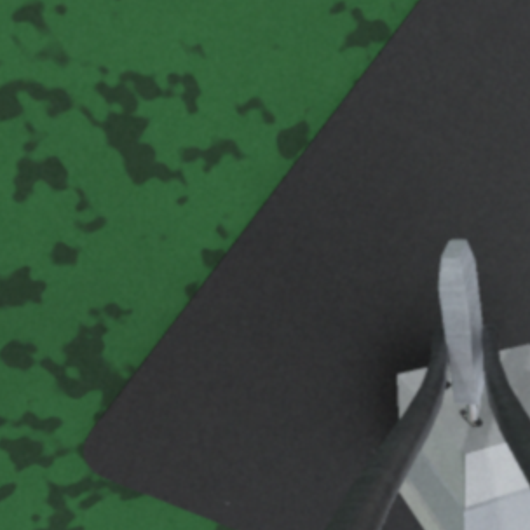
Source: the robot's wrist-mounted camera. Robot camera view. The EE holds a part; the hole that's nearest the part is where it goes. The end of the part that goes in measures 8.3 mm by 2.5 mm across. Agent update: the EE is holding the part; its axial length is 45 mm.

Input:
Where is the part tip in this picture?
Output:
(474, 411)

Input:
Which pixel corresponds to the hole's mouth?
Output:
(471, 417)

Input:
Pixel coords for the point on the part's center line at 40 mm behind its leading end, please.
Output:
(456, 267)

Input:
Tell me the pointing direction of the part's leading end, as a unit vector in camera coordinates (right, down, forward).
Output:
[0.11, 0.88, 0.47]

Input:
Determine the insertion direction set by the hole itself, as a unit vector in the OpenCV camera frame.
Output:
[0.00, 0.91, 0.42]

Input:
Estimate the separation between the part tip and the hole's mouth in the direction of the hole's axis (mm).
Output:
4.9 mm

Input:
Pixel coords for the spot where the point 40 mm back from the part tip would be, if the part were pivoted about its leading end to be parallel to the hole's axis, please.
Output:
(475, 262)

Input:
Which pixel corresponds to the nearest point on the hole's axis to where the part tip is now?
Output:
(471, 401)

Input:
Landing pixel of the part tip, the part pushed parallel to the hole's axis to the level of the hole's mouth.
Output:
(474, 428)

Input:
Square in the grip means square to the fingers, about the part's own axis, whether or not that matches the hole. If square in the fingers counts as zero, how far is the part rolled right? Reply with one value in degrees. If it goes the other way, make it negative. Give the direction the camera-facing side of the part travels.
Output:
-10

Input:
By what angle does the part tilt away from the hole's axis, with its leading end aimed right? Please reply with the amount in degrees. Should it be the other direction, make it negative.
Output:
+6

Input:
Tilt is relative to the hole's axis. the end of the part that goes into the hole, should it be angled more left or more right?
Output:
left

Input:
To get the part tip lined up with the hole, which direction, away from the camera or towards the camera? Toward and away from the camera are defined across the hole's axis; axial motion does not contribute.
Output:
Away

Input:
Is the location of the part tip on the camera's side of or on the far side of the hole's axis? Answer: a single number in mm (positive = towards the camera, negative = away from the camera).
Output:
+5.0

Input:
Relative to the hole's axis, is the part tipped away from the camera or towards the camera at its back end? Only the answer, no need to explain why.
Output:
Towards

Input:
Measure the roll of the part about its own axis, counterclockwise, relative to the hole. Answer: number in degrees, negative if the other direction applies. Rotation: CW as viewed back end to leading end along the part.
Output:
-37

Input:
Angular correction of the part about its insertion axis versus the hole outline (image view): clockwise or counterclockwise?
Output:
counterclockwise

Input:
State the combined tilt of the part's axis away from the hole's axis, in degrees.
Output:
7°
